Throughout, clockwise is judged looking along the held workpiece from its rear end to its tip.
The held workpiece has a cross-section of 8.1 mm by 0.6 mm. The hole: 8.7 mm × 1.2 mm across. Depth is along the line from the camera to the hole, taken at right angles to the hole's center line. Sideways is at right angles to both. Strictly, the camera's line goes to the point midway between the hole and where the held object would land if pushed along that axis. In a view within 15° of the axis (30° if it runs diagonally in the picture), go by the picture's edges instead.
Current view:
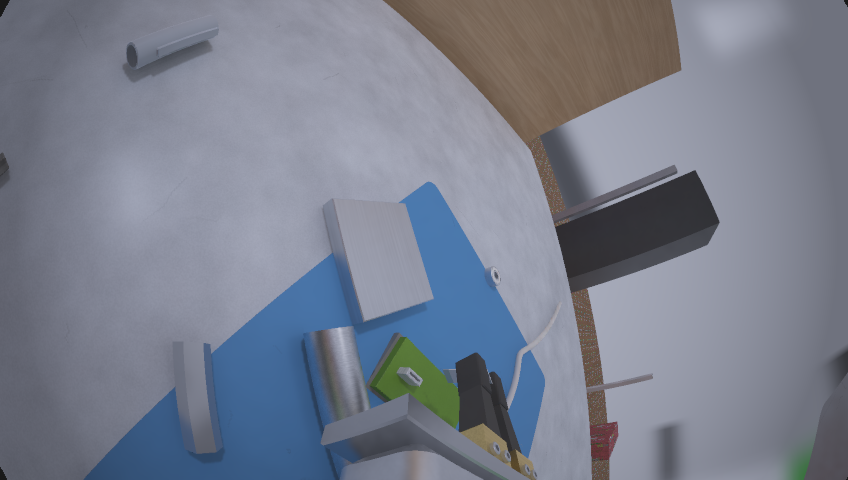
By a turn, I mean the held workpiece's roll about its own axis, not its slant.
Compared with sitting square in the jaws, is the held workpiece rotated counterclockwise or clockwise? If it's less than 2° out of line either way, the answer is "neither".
clockwise

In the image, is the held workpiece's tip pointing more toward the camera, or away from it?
away

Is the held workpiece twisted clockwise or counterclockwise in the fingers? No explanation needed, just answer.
clockwise
